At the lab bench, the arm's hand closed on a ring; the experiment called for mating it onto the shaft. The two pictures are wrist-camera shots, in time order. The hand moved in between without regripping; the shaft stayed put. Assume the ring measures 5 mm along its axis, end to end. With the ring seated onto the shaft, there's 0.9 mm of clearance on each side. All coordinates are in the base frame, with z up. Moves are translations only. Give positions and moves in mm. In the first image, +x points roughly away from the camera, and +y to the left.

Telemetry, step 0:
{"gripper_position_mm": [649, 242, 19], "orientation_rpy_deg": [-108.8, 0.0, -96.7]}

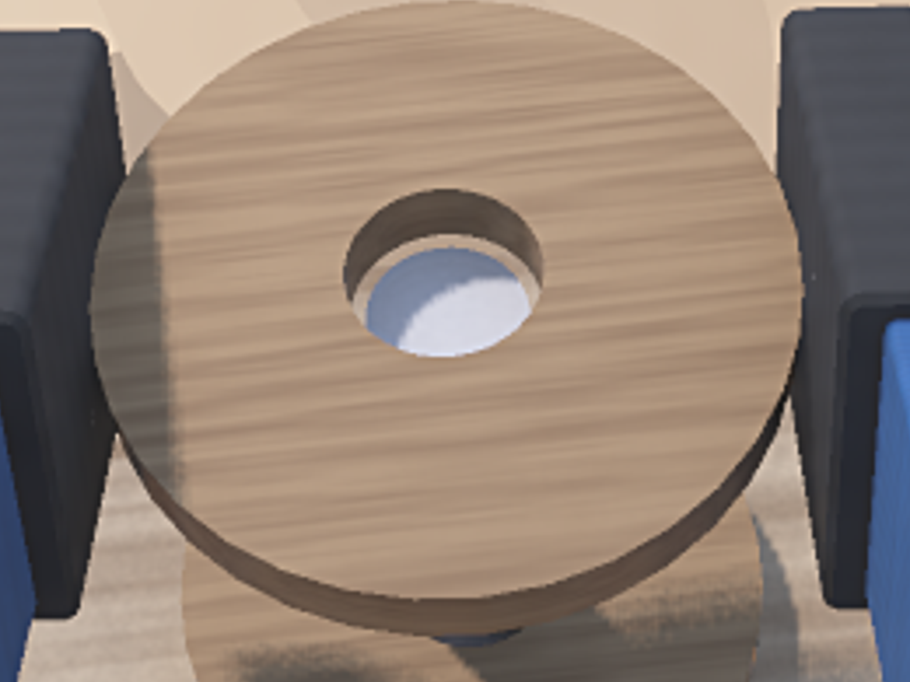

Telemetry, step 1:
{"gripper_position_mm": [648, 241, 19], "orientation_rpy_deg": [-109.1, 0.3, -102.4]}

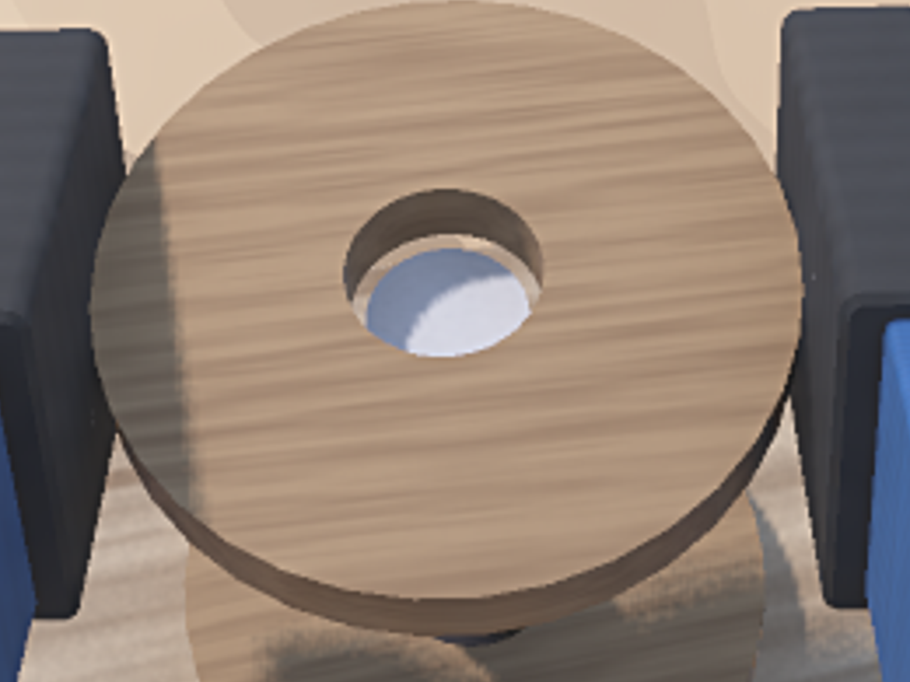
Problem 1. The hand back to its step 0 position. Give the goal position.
[649, 242, 19]

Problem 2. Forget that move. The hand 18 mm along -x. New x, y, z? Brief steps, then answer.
Now at [648, 241, 19]
Move by [-18, 0, 0]
x: 648 - 18 = 630
y: 241 + 0 = 241
z: 19 + 0 = 19
Answer: [630, 241, 19]
